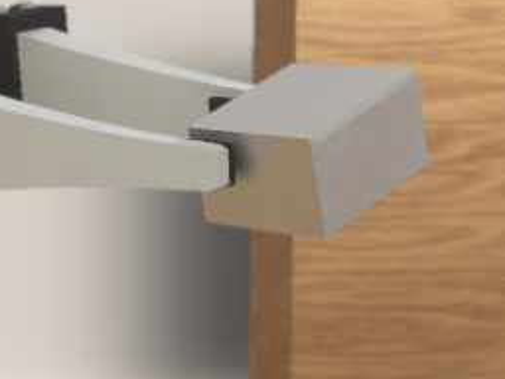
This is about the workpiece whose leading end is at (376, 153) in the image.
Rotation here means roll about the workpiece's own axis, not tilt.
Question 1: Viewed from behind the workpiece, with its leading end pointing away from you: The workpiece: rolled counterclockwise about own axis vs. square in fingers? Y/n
No

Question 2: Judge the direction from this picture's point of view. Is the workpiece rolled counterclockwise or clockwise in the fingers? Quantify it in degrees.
Counterclockwise, 12 degrees

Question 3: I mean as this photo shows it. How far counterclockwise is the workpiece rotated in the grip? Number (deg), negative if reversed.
+12

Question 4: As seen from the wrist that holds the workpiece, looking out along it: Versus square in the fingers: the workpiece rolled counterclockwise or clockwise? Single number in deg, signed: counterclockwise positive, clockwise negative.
-12
